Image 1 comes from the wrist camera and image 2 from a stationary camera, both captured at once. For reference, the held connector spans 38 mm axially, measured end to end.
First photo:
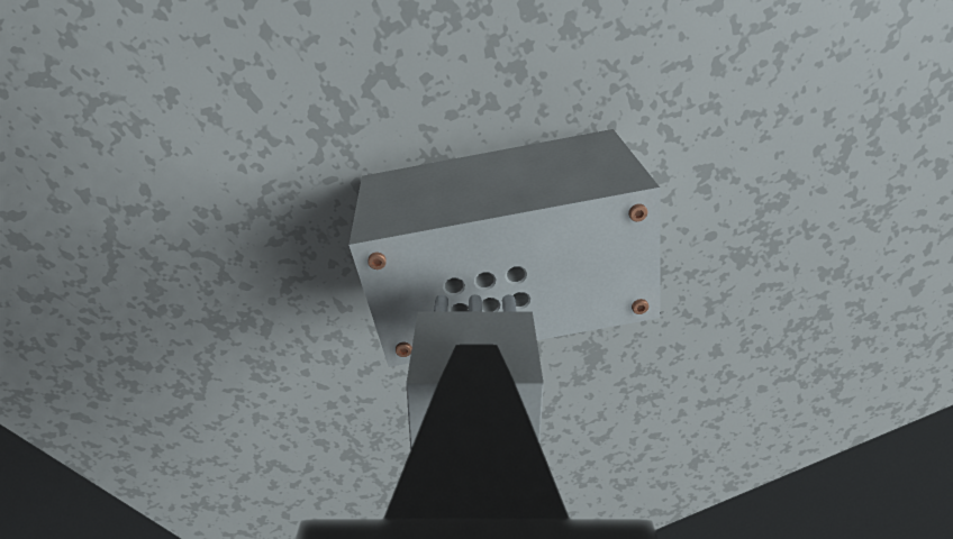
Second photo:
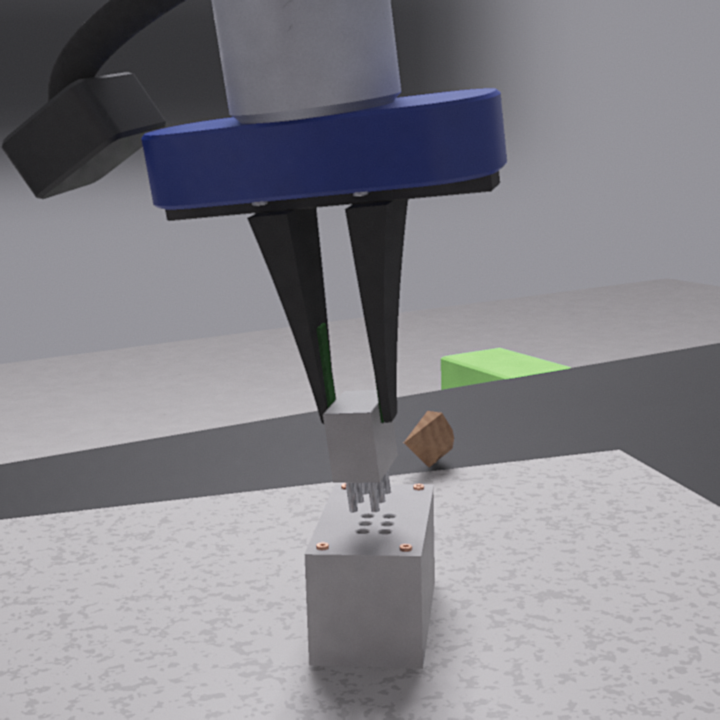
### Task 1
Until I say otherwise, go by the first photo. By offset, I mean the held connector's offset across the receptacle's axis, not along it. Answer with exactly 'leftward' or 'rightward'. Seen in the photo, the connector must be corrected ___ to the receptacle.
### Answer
rightward

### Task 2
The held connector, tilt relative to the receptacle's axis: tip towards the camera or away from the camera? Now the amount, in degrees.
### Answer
away, 5 degrees

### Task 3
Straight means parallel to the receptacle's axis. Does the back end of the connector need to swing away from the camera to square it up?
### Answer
Yes

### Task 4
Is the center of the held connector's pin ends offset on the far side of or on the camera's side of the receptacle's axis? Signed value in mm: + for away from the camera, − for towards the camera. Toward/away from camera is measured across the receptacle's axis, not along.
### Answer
-1

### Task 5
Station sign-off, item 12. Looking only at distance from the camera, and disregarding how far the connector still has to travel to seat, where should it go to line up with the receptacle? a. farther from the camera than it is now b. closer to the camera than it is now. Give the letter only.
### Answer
a

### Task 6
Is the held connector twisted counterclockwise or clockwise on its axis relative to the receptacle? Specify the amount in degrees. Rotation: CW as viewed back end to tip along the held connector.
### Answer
clockwise, 10 degrees

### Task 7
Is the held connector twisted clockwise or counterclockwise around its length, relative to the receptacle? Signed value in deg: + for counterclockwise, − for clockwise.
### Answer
-10

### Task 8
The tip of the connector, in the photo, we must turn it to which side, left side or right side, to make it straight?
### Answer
left

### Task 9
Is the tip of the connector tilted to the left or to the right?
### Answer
The tip is tilted to the right.
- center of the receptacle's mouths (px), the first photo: [487, 293]
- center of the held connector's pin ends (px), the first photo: [475, 314]
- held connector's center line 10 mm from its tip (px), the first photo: [475, 337]
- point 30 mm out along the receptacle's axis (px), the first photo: [500, 372]
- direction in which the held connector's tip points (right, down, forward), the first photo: [0.00, -0.46, 0.89]
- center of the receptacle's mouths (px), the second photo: [376, 523]
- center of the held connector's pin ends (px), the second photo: [370, 501]
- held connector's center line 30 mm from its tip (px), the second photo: [359, 422]
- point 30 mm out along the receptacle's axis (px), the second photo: [374, 443]
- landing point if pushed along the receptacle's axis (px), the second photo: [371, 527]
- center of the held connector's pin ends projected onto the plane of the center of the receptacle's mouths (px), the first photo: [472, 292]
